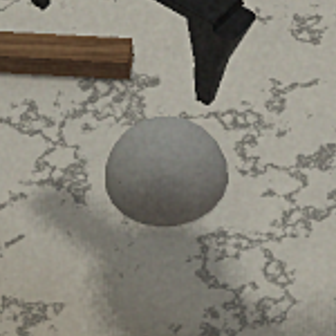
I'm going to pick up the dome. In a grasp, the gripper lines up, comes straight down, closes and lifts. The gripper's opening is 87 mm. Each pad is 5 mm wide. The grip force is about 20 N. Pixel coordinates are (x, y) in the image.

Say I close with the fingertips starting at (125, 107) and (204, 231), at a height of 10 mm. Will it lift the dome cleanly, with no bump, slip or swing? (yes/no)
yes
